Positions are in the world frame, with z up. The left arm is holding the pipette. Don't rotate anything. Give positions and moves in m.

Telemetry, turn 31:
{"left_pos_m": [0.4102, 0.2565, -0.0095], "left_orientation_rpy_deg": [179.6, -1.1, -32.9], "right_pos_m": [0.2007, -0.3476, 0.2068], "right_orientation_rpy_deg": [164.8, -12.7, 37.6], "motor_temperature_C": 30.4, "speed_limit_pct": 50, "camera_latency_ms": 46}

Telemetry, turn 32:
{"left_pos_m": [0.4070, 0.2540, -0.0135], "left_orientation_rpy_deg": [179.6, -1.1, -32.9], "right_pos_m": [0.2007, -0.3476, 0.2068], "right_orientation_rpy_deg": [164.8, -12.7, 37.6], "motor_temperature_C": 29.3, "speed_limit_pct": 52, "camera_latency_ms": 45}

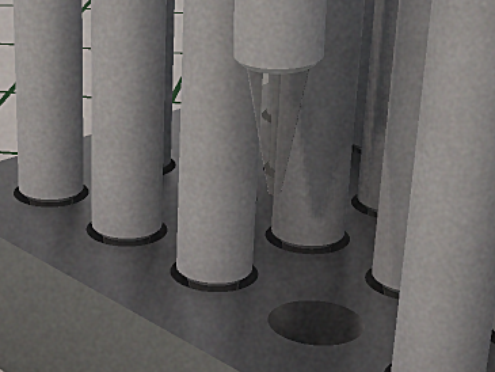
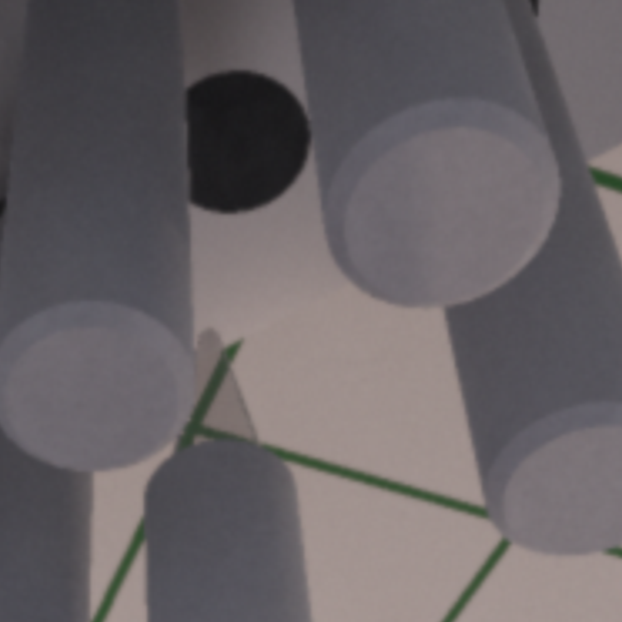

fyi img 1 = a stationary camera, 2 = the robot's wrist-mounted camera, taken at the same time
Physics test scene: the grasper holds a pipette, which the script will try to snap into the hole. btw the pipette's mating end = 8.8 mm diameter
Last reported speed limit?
52%
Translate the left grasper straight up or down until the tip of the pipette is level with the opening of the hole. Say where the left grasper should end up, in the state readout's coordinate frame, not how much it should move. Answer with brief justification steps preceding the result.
Now at [0.4070, 0.2540, -0.0135]
Move by [0.0000, 0.0000, -0.0204]
x: 0.4070 + 0.0000 = 0.4070
y: 0.2540 + 0.0000 = 0.2540
z: -0.0135 - 0.0204 = -0.0339
=> [0.4070, 0.2540, -0.0339]
